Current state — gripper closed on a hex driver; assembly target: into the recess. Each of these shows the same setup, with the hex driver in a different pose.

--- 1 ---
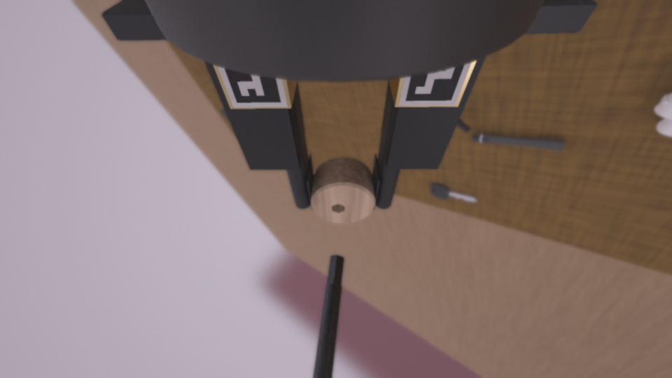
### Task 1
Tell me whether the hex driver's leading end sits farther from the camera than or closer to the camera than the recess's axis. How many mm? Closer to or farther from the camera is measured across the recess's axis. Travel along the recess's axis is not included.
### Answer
1 mm closer
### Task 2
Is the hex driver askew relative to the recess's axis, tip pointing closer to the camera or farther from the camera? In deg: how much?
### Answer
11.7 degrees closer
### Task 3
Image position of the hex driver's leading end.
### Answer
x=337, y=256
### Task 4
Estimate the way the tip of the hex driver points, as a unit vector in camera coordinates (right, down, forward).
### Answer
[0.13, -0.85, 0.51]

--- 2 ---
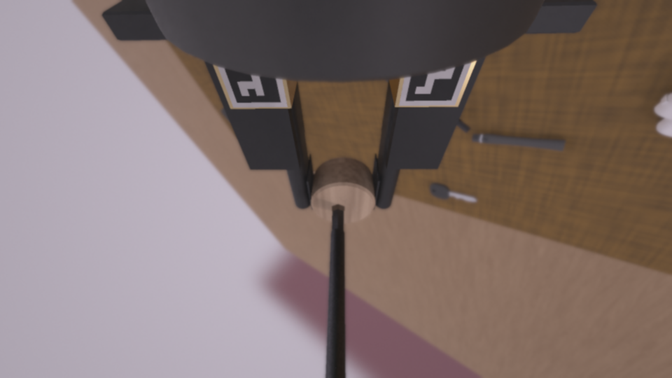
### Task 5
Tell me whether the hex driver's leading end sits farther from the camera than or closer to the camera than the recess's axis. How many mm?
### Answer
0 mm
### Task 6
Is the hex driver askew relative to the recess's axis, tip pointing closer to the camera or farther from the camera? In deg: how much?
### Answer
0.0 degrees
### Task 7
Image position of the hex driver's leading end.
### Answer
x=338, y=212
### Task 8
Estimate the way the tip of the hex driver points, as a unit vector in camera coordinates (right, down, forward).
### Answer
[0.02, -0.74, 0.68]

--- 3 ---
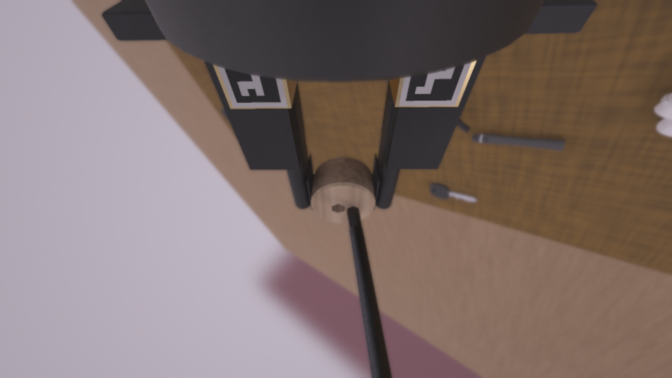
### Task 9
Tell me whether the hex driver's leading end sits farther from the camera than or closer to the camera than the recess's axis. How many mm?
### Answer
0 mm
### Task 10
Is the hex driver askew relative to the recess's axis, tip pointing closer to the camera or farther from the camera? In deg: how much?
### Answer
1.3 degrees closer
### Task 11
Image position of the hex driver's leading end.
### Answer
x=352, y=209
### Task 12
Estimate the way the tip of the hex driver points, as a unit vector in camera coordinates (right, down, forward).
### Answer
[-0.10, -0.75, 0.66]

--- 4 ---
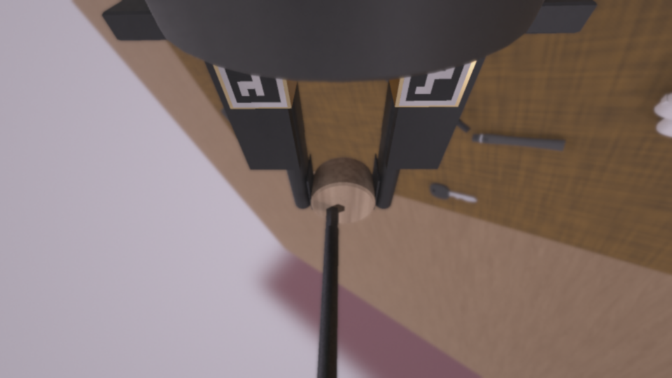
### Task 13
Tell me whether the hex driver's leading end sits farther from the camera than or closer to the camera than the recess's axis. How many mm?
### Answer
1 mm farther
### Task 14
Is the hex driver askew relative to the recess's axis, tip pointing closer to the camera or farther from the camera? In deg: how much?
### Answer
0.0 degrees
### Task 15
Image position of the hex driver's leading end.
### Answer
x=332, y=209
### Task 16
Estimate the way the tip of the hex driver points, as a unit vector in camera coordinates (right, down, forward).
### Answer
[0.02, -0.74, 0.68]

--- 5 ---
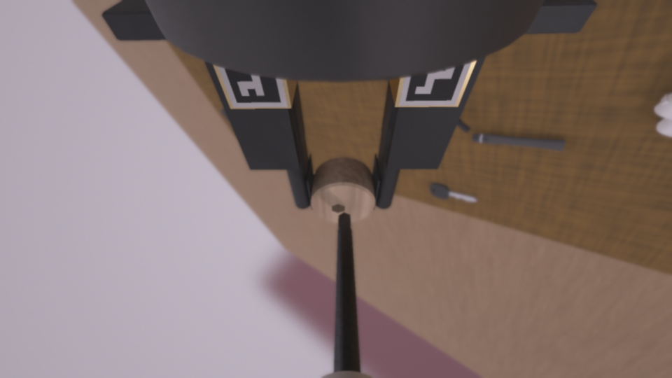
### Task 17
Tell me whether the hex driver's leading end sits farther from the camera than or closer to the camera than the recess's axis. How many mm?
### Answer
0 mm
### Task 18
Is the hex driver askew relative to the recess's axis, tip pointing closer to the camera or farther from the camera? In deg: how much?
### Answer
21.7 degrees farther
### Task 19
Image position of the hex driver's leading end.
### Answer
x=344, y=217
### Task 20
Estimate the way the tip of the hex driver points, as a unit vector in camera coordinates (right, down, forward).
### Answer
[0.02, -0.43, 0.90]

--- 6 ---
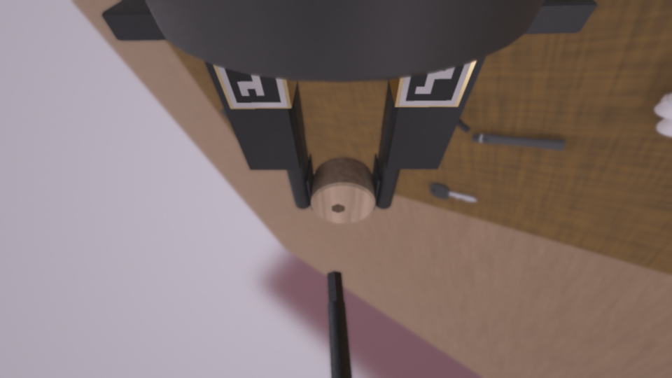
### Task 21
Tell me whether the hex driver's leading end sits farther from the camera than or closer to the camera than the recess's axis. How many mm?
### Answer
1 mm closer
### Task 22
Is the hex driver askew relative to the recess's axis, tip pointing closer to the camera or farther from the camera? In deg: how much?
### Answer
0.1 degrees closer
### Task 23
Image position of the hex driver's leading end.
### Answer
x=334, y=273
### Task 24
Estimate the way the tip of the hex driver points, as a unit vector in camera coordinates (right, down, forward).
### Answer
[-0.07, -0.74, 0.67]

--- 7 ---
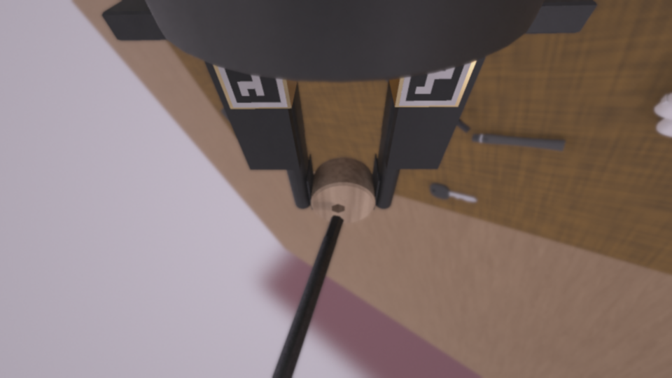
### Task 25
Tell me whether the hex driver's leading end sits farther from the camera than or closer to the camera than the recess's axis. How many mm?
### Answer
0 mm
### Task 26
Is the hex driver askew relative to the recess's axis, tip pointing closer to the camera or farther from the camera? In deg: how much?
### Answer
6.4 degrees closer
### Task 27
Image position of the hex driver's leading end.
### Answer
x=337, y=218
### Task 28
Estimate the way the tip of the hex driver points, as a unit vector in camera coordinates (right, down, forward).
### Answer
[0.30, -0.77, 0.56]

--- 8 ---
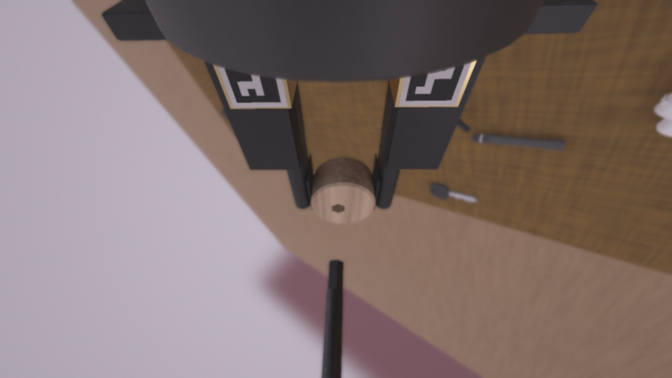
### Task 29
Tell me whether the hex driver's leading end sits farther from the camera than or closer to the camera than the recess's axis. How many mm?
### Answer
1 mm closer
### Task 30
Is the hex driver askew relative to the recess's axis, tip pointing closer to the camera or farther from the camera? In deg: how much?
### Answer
6.2 degrees closer
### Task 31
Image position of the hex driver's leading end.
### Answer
x=336, y=262
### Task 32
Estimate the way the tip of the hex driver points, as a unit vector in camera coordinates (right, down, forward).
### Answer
[0.04, -0.80, 0.59]
